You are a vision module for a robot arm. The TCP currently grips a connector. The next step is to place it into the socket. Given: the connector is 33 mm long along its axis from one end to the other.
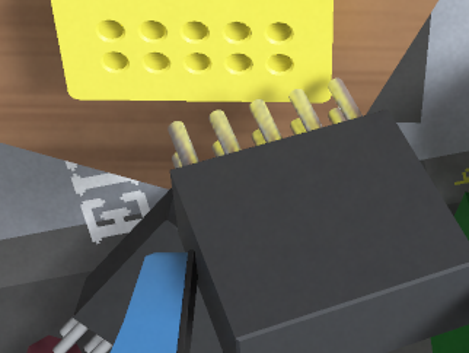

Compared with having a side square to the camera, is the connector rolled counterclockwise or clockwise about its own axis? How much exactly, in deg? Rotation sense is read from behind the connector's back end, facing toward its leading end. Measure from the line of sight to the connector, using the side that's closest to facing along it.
16 degrees clockwise
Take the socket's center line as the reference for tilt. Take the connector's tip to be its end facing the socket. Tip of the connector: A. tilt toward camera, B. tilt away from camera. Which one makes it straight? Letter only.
A
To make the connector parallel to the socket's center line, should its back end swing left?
Yes
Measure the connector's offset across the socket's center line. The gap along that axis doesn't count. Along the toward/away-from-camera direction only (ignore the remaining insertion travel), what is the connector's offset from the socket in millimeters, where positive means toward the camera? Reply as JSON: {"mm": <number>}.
{"mm": -5.7}
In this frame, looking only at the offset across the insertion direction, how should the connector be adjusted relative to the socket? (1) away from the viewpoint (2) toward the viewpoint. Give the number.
2
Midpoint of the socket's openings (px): (196, 48)
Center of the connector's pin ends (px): (257, 120)
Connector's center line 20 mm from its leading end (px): (315, 239)
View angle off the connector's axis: 47 degrees
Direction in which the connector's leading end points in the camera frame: [-0.37, -0.63, 0.69]
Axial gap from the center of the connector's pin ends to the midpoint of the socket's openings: 5.7 mm
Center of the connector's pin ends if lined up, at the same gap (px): (191, 79)
